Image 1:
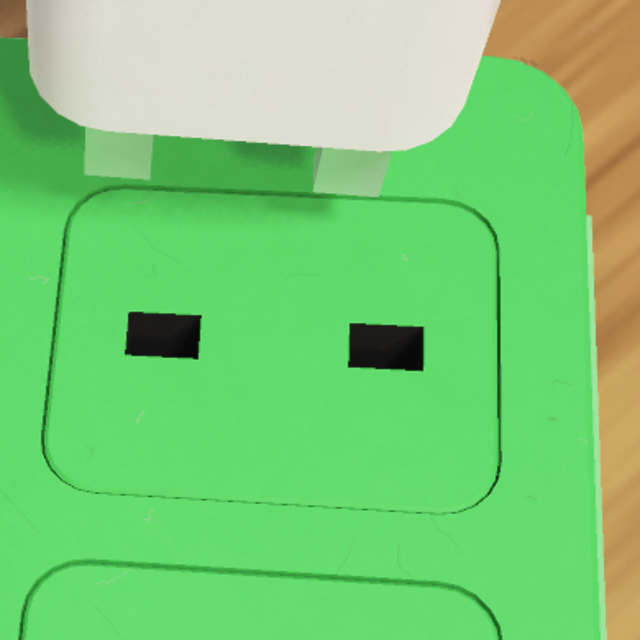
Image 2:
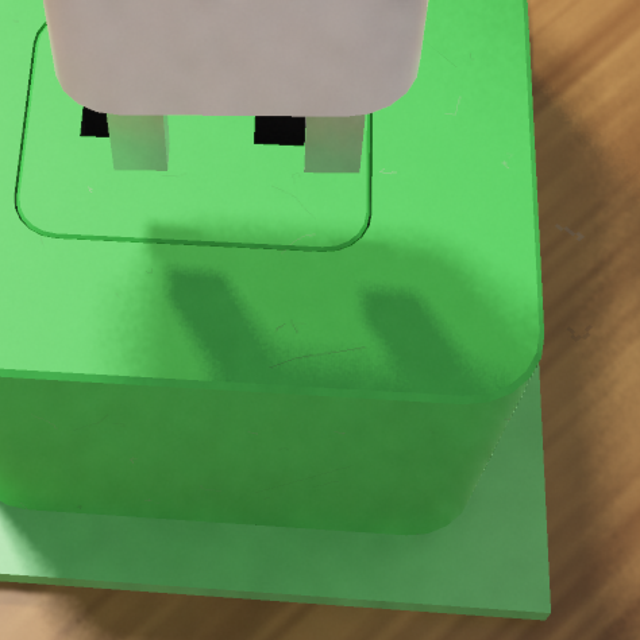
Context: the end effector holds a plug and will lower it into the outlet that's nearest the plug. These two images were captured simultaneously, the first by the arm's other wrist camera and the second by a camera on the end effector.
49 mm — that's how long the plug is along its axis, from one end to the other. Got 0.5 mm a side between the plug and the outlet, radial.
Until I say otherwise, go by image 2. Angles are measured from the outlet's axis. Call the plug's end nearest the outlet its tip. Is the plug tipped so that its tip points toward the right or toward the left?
Its tip points toward the right.
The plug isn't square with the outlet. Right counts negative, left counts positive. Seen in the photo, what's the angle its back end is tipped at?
3°
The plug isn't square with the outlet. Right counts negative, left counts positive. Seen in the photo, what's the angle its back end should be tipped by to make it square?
-3°
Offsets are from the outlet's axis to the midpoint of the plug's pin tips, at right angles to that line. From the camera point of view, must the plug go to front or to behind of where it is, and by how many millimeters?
To behind, 12 mm
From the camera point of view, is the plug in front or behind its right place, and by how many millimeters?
In front, 12 mm
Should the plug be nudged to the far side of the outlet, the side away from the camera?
Yes
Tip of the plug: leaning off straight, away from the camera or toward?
Toward
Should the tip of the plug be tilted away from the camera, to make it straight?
Yes
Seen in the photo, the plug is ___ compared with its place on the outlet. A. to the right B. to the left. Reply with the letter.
A
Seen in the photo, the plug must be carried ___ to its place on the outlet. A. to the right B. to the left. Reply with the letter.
B
